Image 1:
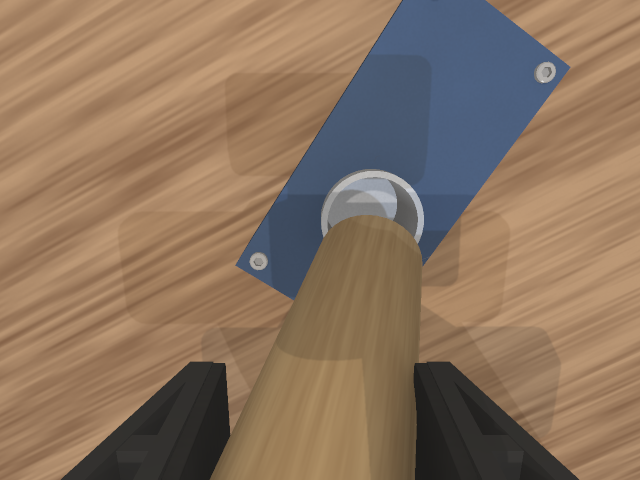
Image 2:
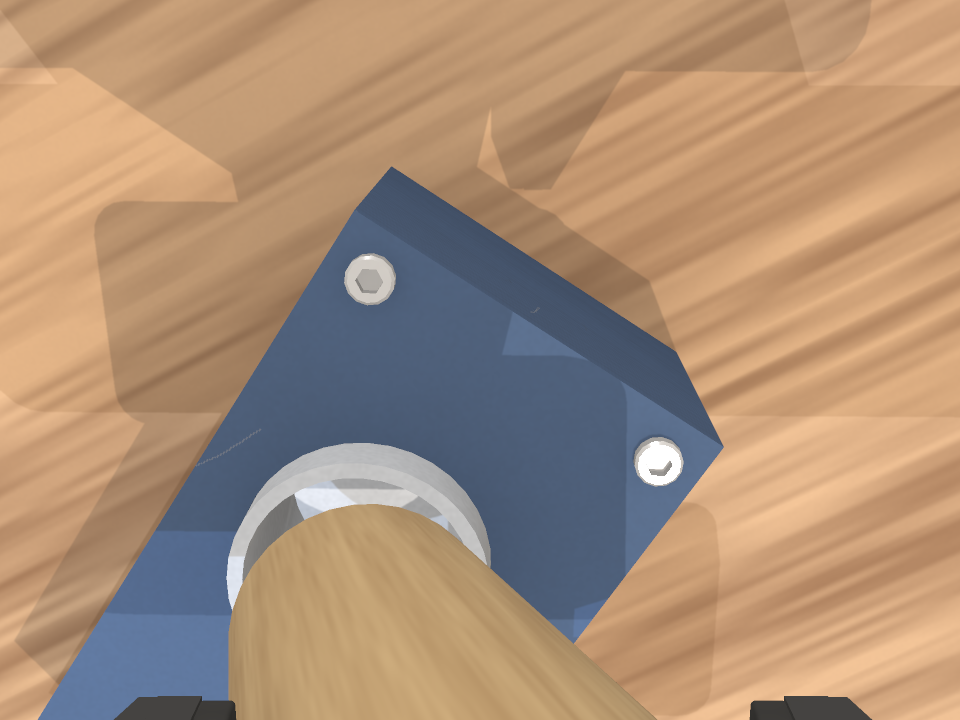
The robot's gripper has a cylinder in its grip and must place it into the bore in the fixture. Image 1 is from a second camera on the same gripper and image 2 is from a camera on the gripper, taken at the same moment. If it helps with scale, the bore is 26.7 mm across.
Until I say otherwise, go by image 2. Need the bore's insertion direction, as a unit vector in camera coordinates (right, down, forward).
[0.02, -0.29, 0.96]
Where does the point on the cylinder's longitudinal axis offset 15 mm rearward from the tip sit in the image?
(383, 676)
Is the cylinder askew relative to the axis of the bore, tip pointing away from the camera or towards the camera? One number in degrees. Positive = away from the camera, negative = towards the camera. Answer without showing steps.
18
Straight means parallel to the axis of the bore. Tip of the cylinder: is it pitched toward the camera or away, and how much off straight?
Away, 18°
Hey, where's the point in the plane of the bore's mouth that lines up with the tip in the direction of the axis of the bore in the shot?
(383, 545)
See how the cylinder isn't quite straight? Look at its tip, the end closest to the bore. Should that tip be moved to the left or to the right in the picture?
Right
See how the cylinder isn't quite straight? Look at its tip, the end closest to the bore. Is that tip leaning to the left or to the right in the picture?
Left
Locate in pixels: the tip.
(362, 631)
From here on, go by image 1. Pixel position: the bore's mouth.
(372, 222)
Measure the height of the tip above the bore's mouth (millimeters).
19
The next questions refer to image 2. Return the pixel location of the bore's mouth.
(358, 586)
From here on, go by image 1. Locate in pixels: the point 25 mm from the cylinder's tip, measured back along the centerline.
(354, 320)
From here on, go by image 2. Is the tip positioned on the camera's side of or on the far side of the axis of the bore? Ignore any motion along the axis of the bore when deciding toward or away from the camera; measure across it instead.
camera's side
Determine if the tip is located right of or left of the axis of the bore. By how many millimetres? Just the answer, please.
2 mm right
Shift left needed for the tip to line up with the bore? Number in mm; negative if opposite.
2
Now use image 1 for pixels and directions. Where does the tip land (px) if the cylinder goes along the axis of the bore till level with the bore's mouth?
(361, 239)
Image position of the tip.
(370, 257)
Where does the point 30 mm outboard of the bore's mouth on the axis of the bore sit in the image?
(391, 249)
